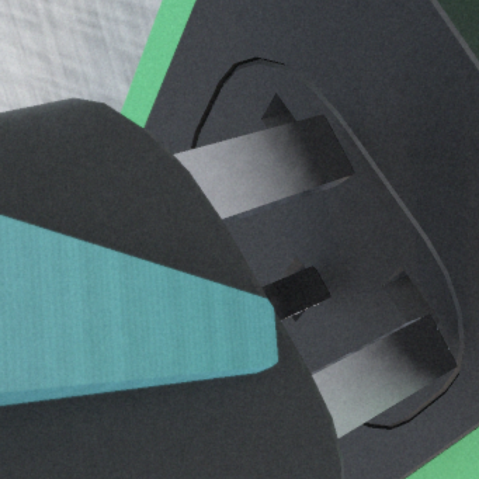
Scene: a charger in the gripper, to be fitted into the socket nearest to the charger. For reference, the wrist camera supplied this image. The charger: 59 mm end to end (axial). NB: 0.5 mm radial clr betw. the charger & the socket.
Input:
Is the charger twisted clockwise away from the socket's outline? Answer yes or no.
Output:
Yes

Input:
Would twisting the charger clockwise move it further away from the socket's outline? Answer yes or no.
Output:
Yes

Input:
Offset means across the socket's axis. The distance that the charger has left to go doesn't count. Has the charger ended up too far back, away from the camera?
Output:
No

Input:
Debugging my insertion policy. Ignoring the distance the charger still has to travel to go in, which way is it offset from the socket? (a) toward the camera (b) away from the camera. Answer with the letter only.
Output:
a

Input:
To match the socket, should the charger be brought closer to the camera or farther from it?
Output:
Farther

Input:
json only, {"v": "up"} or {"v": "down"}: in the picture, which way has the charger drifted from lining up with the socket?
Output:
{"v": "down"}
